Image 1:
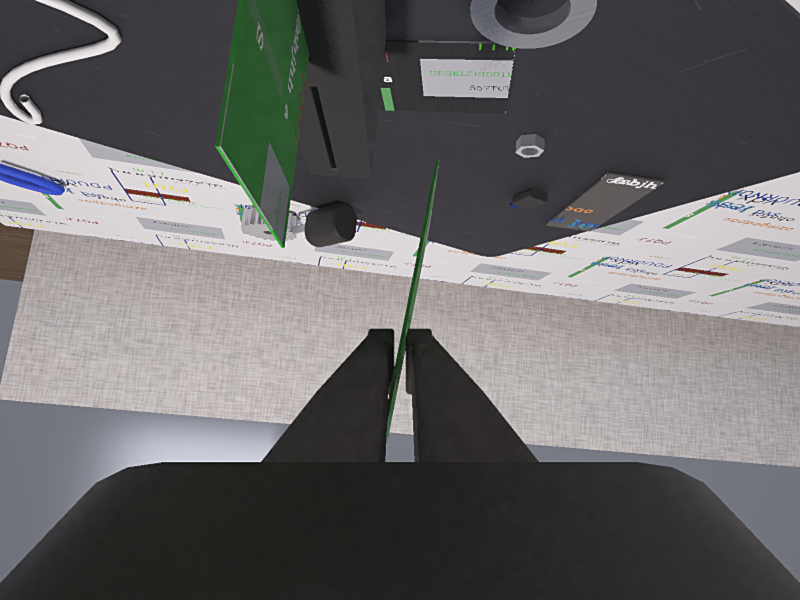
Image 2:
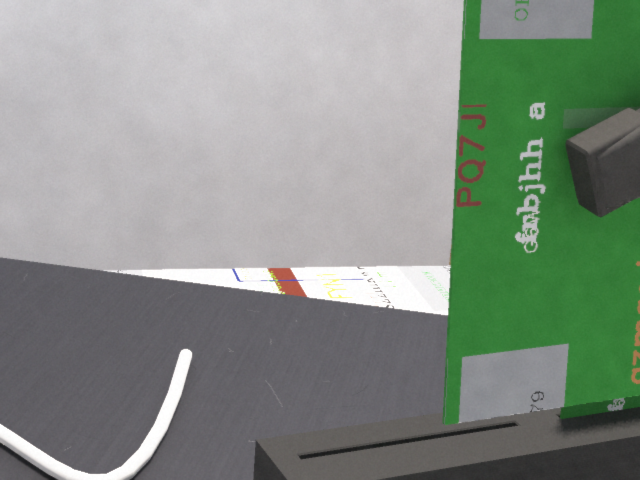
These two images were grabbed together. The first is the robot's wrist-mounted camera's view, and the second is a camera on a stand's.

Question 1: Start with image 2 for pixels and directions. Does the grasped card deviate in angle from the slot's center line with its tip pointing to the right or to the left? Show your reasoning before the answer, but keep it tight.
Tip at [563, 406]
50 mm back along its center line: [582, 153]
If it were straight, that would be at [601, 159]
The difference has a component of 18.1 px to the left
At about 5.54 px/mm, that's 18.1 / 5.54 = 3.3 mm
Its back end leans asin(3.3 / 50) = 4° that way, so its tip points to the right
Answer: Right
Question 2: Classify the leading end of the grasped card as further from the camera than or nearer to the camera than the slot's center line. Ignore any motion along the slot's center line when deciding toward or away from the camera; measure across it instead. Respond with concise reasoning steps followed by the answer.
Image 2: tip at [563, 406], slot at [412, 439]
Image 1: tip at [432, 198], slot at [325, 133]
Let g be the gap along the axis, d the offset away from image 2's camera, and s the offset to the right in image 2
s ≈ 30.0 mm
In image 2 it looks 9.8 mm out along the axis: 0.89 g + 0.46 d - 0.03 s = 9.8
In image 1 it looks 33.7 mm across the axis (right is positive): -0.91 d + 0.42 s = 33.7
Solving: g = 24.0 mm, d = -23.2 mm
Answer: Nearer
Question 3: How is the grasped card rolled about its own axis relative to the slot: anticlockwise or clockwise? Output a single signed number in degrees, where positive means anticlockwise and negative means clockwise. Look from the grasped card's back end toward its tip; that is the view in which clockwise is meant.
0
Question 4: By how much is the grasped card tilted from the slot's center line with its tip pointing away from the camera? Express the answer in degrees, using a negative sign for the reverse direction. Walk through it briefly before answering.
If it were straight, the grasped card would be seen about 65° from end-on
It's seen about 70° from end-on
Its back end leans 70 - 65 = 5° further from the camera, so its tip points nearer to the camera
Answer: -5
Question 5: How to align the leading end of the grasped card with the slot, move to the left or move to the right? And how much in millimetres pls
Left, 30.0 mm
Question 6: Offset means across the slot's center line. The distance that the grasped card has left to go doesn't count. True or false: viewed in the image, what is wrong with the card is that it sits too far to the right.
True
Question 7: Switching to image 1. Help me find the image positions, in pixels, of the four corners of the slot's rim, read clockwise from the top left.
[310, 87], [317, 88], [336, 168], [331, 168]
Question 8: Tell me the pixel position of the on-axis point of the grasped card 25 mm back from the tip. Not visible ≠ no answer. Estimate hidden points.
[416, 277]
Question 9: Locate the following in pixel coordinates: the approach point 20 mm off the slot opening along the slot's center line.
[318, 190]
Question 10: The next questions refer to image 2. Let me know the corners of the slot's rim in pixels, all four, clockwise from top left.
[300, 454], [512, 421], [517, 425], [303, 458]
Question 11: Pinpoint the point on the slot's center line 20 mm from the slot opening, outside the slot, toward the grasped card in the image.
[421, 357]
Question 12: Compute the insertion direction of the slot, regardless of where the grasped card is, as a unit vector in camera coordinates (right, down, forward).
[-0.07, 0.94, 0.32]
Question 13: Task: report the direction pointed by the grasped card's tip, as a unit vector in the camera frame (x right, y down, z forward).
[-0.03, 0.97, 0.22]
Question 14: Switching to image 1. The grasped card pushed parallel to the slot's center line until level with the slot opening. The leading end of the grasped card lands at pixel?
[437, 125]
